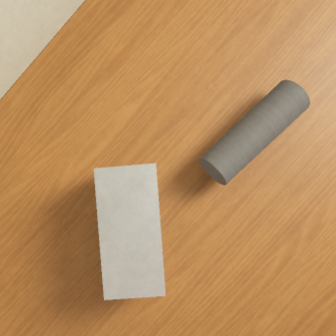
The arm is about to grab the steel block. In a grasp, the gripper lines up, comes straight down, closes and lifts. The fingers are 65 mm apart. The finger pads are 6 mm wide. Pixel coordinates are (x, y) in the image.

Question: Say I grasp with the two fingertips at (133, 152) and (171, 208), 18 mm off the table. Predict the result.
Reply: It slips out of the fingers as they lift.
